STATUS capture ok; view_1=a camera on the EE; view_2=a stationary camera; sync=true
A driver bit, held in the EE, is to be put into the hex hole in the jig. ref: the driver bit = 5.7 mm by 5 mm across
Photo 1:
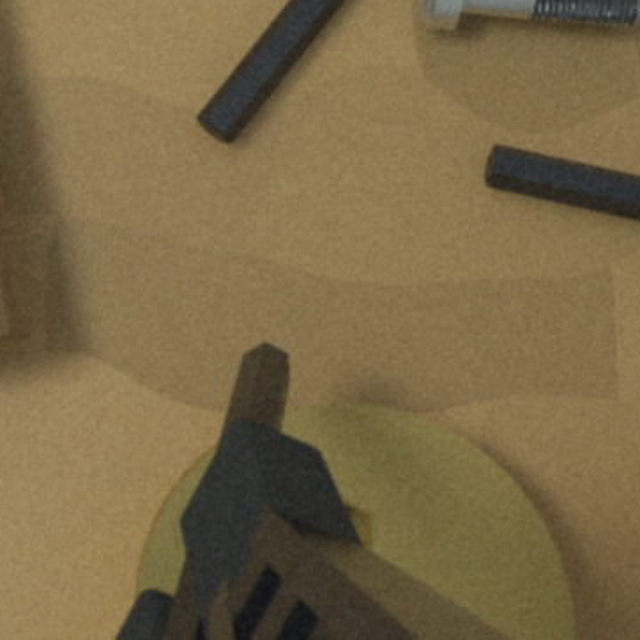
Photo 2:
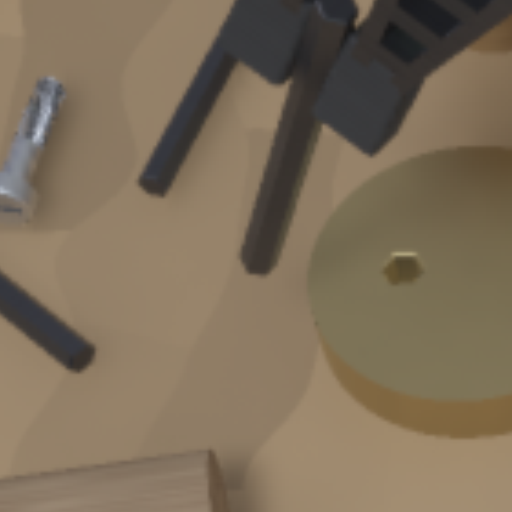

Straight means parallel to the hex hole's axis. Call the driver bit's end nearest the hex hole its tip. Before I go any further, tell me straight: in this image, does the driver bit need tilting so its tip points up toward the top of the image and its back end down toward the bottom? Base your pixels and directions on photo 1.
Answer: No
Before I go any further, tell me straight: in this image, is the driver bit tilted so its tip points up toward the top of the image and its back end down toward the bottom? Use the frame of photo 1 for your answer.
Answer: Yes
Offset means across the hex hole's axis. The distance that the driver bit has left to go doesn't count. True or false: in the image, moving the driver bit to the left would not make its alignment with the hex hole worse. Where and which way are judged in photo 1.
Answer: False
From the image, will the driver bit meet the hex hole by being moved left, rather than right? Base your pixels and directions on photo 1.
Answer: No
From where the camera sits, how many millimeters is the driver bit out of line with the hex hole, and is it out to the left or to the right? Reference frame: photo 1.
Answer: 10 mm, to the left
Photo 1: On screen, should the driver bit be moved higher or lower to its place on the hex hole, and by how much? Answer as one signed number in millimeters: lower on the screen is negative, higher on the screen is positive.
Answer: -18 mm
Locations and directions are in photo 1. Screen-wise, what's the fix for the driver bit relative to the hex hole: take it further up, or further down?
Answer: Take it further down on the screen.
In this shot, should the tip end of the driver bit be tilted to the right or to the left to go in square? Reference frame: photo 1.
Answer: It should be tilted to the left.
